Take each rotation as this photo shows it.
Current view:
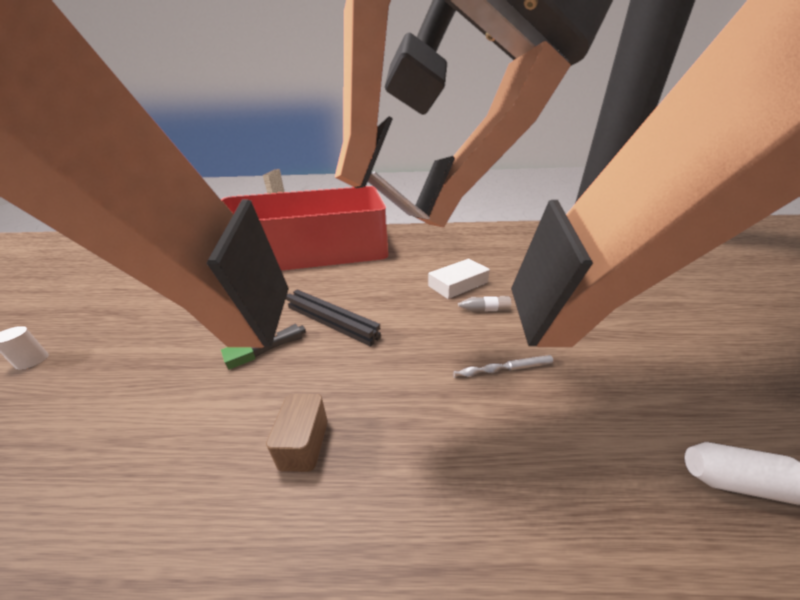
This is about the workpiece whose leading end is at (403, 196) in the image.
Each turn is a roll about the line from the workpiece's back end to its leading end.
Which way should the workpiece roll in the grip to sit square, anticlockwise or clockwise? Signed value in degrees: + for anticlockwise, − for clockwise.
12
